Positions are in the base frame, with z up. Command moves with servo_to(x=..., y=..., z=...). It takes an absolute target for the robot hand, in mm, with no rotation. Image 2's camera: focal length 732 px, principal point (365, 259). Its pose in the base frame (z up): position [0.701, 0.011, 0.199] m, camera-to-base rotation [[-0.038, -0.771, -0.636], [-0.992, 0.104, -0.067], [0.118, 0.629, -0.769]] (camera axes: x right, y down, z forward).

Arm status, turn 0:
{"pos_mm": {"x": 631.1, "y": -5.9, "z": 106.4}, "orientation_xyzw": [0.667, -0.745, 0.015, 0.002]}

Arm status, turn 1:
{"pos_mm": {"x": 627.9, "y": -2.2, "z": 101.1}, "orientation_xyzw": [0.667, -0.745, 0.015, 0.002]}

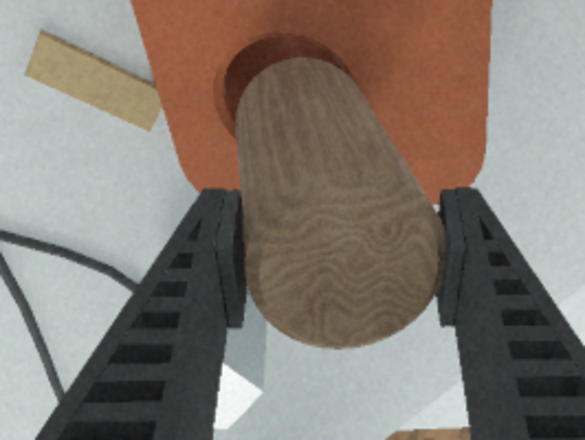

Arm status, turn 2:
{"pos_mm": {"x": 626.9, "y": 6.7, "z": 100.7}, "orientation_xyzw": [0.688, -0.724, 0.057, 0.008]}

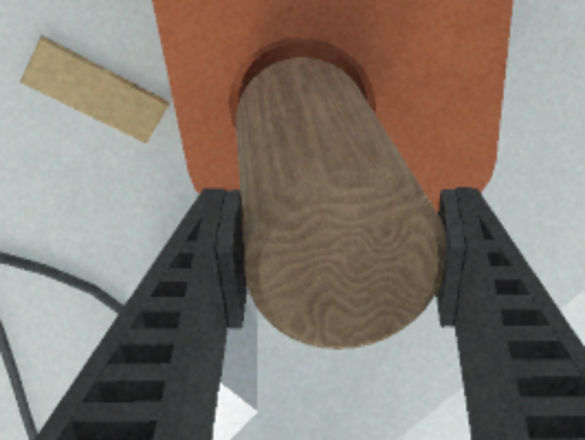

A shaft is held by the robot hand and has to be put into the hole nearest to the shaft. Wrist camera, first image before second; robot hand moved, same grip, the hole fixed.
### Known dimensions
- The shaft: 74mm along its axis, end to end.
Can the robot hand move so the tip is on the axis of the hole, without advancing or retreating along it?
servo_to(x=628.1, y=6.6, z=100.7)

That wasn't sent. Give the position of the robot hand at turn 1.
{"x": 627.9, "y": -2.2, "z": 101.1}

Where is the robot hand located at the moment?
{"x": 626.9, "y": 6.7, "z": 100.7}
